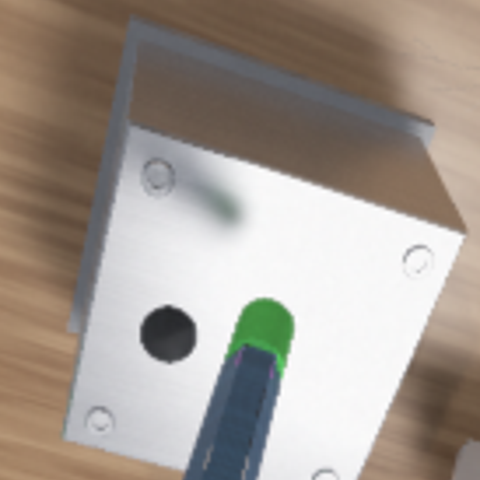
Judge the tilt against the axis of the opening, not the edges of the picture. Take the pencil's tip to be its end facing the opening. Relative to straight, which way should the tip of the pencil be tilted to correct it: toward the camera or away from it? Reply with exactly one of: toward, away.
away

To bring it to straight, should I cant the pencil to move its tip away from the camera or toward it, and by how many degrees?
Tip away from the camera, 2°

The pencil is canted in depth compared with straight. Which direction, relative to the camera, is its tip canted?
Toward the camera

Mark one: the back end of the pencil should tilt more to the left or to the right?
right

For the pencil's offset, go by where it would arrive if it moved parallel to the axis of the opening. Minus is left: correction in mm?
-14.0 mm

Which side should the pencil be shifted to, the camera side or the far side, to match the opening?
The far side, 8.9 mm.

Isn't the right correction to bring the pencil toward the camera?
No

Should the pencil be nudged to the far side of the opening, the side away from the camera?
Yes
